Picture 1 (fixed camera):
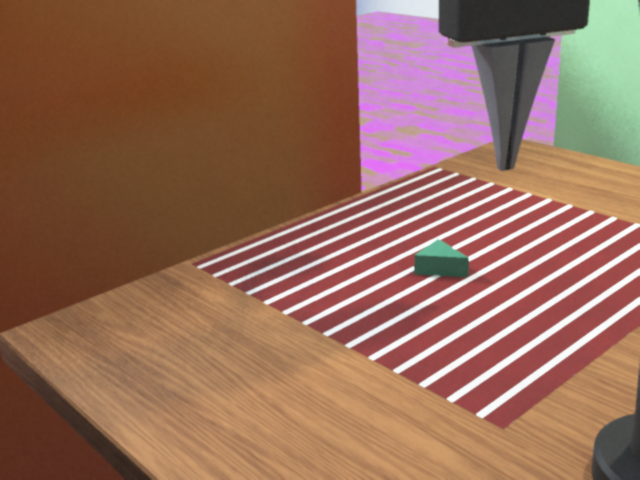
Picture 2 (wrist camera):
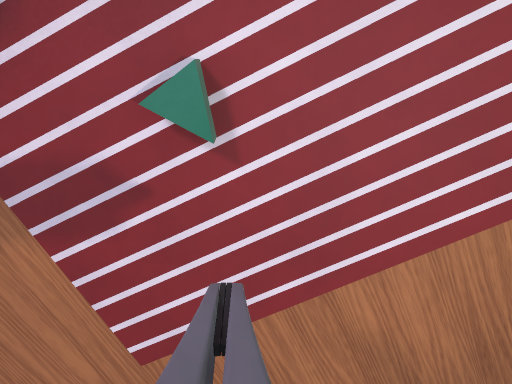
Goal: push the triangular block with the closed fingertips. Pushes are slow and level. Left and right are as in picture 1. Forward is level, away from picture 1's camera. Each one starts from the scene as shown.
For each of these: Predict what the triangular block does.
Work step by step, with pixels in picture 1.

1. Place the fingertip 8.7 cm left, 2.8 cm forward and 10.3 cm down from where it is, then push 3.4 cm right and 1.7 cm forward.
Center of mass: (440, 259)
Path: (398, 269) to (433, 259)
The line of the push goes through the center of mass.
The fingertip meets that side 51° from head-on, so it slides along it, and the force ends up left of the center of mass.
That turns it clockwise.
Answer: It slides, and turns clockwise by about 25° (seen from above).

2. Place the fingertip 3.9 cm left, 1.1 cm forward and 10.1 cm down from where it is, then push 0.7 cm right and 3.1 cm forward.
Center of mass: (440, 259)
Path: (453, 273) to (456, 257)
Looking along the push, its line passes 1.5 cm right of the center of mass.
Pushing on the right turns it counterclockwise.
Answer: It slides, and turns counterclockwise by about 30° (seen from above).
